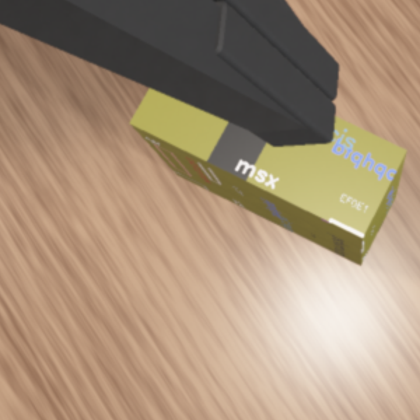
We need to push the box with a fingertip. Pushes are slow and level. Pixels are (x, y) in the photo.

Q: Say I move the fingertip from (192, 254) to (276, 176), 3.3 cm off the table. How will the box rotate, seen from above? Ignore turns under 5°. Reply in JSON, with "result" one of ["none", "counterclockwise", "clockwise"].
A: {"result": "none"}
